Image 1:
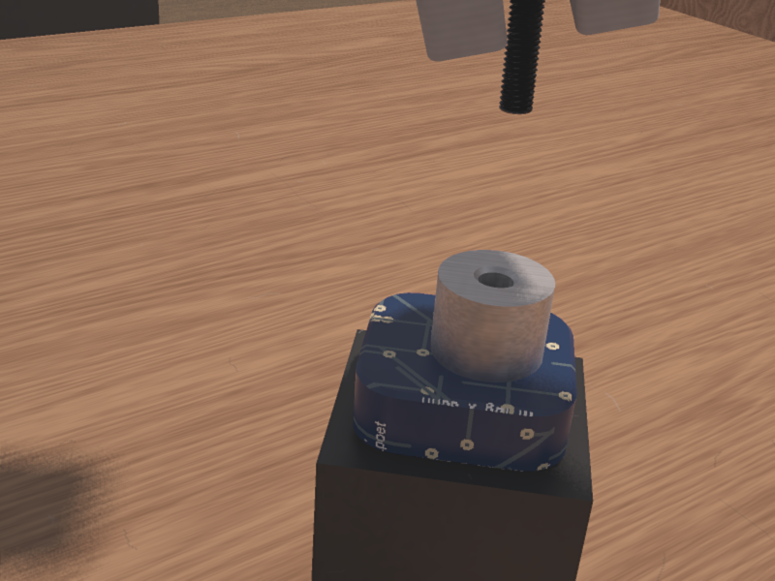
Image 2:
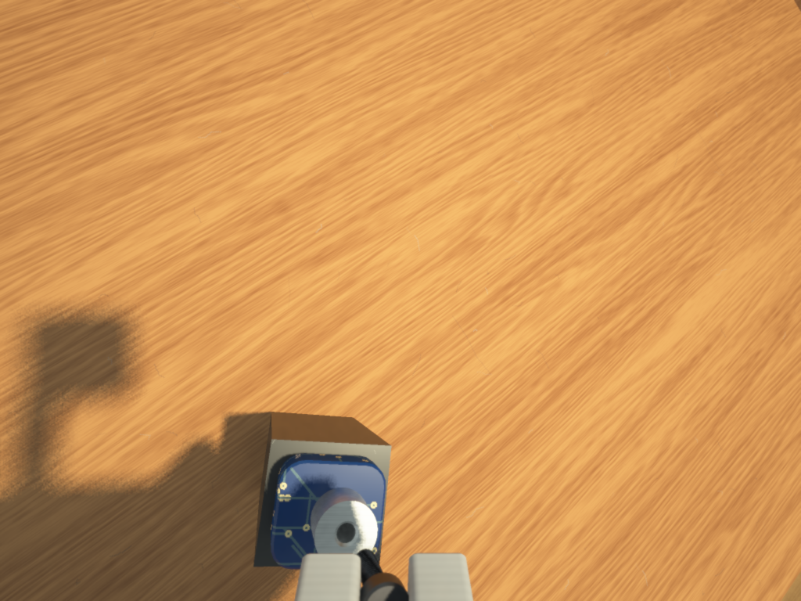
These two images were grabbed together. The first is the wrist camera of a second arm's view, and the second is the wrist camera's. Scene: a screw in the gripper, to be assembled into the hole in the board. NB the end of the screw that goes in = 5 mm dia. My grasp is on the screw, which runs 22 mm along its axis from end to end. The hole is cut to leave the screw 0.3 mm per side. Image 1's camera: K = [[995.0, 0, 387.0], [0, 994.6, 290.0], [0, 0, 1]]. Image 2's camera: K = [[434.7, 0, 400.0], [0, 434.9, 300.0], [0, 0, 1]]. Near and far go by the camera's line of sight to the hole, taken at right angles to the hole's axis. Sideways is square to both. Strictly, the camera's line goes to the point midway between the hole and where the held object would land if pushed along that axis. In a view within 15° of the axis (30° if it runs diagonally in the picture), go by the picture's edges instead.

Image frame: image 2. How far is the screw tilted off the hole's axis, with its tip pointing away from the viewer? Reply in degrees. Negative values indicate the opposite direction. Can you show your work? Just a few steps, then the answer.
If it were straight, the screw would be seen about 26° from end-on
It's seen about 25° from end-on
Its back end leans 26 - 25 = 1° toward the viewer, so its tip points away from the viewer
Answer: 1
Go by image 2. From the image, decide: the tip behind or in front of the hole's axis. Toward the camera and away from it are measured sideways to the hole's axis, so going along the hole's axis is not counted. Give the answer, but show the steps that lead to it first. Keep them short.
Image 2: tip at (364, 559), hole at (346, 534)
Image 1: tip at (515, 109), hole at (496, 276)
Let g be the gap along the axis, d the offset away from image 2's camera, and s the offset to the right in image 2
s ≈ 1.5 mm
In image 2 it looks 6.7 mm out along the axis: 0.39 g + 0.92 d - 0.01 s = 6.7
In image 1 it looks 24.3 mm out along the axis: 0.88 g - 0.39 d + 0.25 s = 24.3
Solving: g = 25.6 mm, d = -3.6 mm
Answer: in front
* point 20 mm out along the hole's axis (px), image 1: (513, 154)
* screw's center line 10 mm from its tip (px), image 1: (523, 40)
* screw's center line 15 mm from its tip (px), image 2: (378, 592)
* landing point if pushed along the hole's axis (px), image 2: (346, 520)
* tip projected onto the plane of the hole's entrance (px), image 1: (494, 265)
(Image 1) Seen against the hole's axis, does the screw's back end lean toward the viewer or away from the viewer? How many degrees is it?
away, 1 deg
